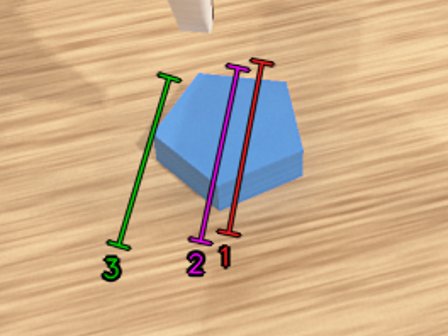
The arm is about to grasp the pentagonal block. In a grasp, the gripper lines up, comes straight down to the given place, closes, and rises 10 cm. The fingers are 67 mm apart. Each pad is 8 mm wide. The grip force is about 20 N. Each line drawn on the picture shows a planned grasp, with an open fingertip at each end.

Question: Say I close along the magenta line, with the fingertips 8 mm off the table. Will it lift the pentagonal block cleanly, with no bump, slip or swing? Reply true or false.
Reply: true
